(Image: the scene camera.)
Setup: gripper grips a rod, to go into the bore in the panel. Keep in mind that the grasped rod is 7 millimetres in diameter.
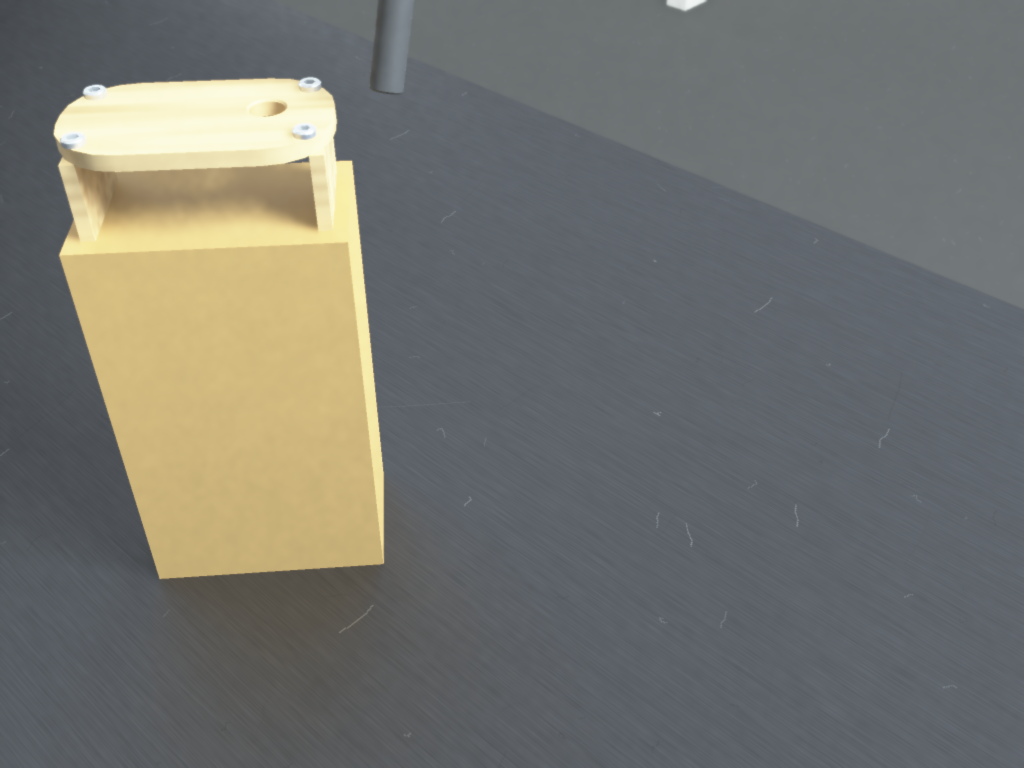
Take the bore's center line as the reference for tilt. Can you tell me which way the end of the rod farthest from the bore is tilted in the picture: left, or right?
Right
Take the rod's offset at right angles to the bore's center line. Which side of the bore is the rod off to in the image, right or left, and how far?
Right, 24.6 mm
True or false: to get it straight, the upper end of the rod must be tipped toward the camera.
True
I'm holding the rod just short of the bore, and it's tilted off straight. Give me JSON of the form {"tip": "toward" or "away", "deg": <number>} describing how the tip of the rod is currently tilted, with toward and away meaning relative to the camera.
{"tip": "toward", "deg": 16}
